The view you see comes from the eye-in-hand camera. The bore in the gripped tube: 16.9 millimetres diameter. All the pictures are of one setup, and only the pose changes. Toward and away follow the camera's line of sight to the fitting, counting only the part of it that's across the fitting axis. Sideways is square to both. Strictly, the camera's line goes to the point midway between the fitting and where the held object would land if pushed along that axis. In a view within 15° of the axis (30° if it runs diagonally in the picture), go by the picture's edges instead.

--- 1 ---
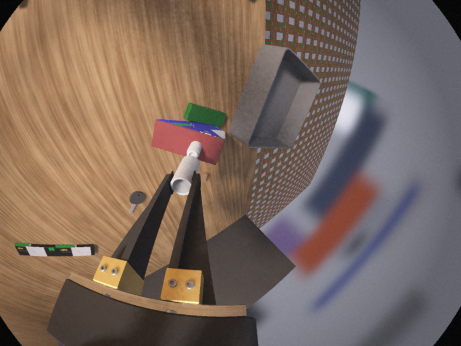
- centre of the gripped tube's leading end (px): (190, 163)
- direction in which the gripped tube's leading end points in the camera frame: [0.04, -0.57, 0.82]

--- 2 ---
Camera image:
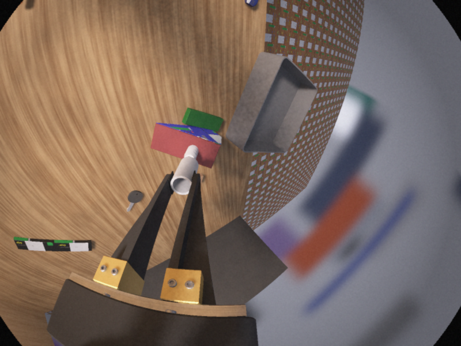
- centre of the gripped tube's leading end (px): (189, 165)
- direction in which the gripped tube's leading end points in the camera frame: [-0.02, -0.51, 0.86]
